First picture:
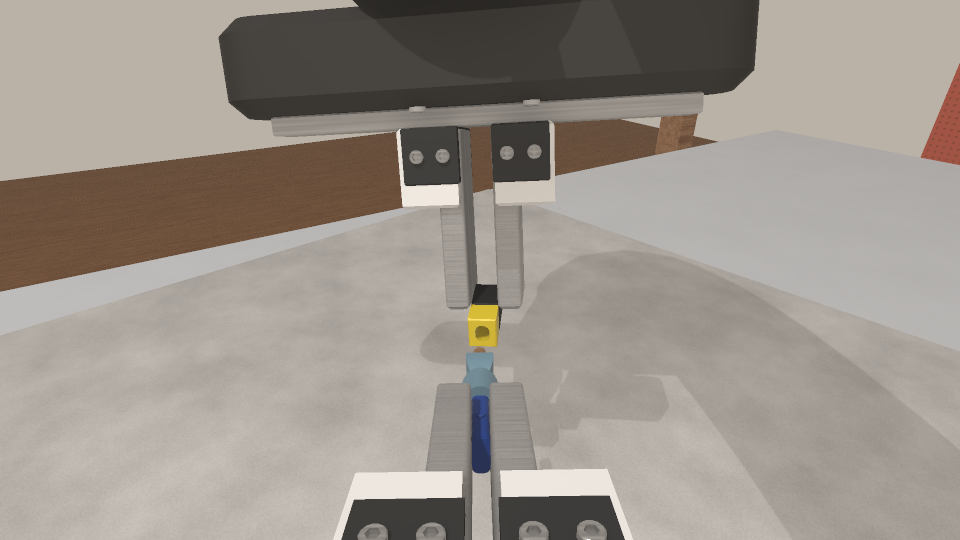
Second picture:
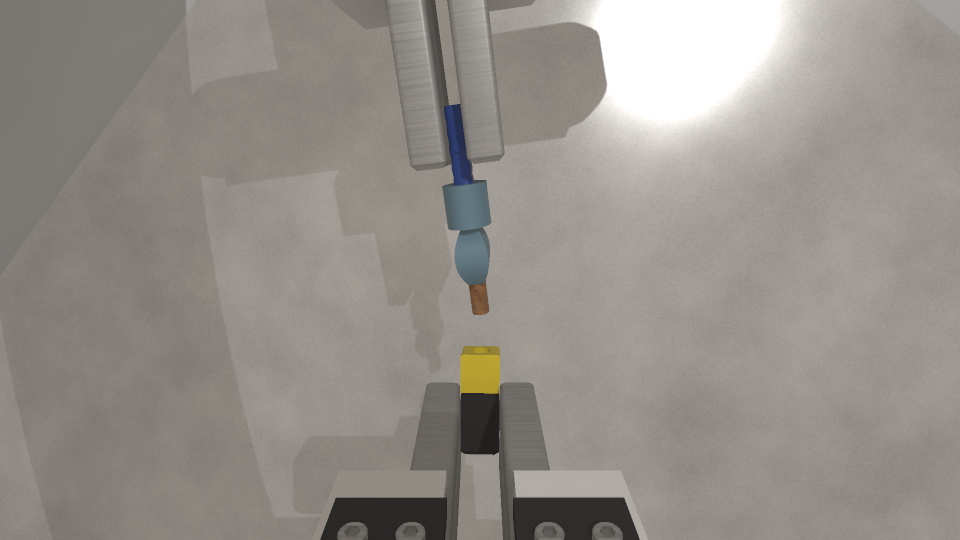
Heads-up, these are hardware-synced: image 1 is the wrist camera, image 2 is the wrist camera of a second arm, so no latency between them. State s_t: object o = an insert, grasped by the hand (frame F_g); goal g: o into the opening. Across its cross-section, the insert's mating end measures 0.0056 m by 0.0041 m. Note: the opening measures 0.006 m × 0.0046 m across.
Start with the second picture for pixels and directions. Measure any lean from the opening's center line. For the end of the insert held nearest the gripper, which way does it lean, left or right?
left

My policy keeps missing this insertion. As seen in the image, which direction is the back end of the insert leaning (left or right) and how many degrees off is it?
Left, 7.5 degrees

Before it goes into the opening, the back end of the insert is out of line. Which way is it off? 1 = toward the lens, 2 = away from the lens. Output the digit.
1

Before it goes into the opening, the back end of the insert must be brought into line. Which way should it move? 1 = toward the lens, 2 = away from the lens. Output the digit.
2

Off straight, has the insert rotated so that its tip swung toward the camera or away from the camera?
Away from the camera

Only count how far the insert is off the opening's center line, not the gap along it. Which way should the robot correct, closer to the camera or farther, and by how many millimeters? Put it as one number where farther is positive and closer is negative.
-1.5 mm

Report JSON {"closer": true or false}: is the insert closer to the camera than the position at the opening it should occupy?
{"closer": false}

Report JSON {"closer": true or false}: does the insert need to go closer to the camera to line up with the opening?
{"closer": true}
